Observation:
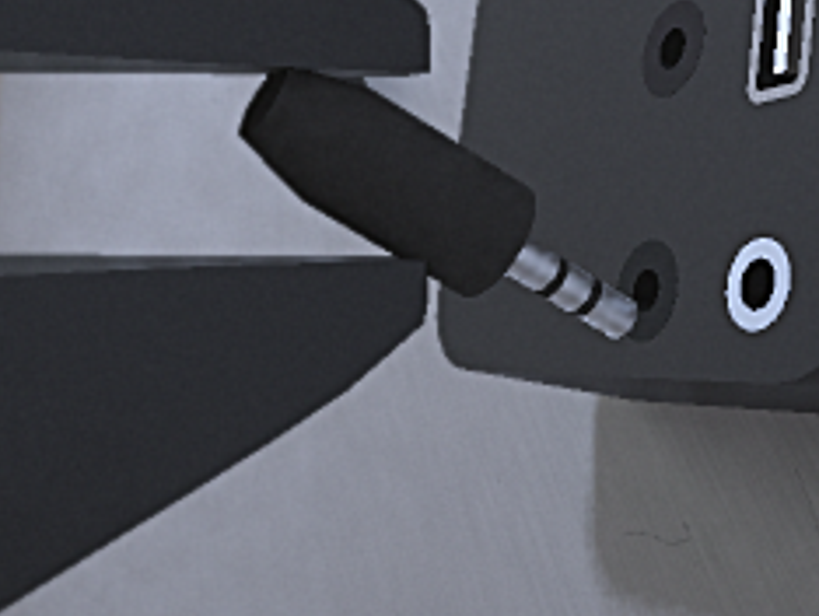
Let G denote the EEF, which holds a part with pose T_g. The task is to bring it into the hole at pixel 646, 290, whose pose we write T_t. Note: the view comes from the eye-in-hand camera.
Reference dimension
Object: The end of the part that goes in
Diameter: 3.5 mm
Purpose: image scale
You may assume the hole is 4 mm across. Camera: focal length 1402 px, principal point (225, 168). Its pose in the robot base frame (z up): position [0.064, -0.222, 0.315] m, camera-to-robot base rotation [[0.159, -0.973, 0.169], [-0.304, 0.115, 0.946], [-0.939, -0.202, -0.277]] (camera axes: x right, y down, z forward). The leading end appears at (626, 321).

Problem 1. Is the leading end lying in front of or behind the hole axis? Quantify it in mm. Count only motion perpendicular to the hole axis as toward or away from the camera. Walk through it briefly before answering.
Leading end at (626, 321), hole at (646, 290)
Gap along the axis ≈ 6.4 mm
Pushed straight in, it lands at (693, 335)
Its miss has a component of 54.4 px toward the viewer
Scale that way ≈ 6.88 px/mm
Offset = 54.4 / 6.88 = 7.9 mm
So: in front, 7.9 mm
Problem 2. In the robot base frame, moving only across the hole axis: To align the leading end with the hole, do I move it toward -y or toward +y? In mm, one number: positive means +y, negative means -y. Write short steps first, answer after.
Move toward the bottom of the picture ≈ -3.0 mm, along [-0.99, 0.14, 0.00]
Move away from the viewer ≈ 7.9 mm, along [0.14, 0.99, 0.00]
y: -3.0 × 0.14 + 7.9 × 0.99 = 7.4 mm
So: 7.4
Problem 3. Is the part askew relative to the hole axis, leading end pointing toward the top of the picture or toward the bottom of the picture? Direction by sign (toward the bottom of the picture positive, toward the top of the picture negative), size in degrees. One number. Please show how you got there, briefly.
Leading end at (626, 321)
30 mm back along its center line: (330, 141)
If it were straight, that would be at (290, 254)
The difference has a component of 119.2 px toward the top of the picture
At about 13.01 px/mm, that's 119.2 / 13.01 = 9.2 mm
Its back end leans asin(9.2 / 30) = 18° that way, so its leading end points toward the bottom of the picture
So: 18
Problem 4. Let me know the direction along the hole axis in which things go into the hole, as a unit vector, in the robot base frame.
[0.00, 0.00, -1.00]
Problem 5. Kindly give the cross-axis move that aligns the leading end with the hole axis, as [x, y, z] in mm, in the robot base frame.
[4.0, 7.4, 0.0]
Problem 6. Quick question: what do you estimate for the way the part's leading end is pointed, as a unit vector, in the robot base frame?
[-0.30, 0.04, -0.95]
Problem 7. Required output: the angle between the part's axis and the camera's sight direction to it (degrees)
59 degrees
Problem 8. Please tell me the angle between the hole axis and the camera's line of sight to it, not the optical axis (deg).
57 degrees
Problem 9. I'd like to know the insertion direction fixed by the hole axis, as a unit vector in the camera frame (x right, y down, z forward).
[0.94, 0.20, 0.28]
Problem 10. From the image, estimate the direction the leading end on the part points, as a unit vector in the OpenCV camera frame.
[0.83, 0.49, 0.25]
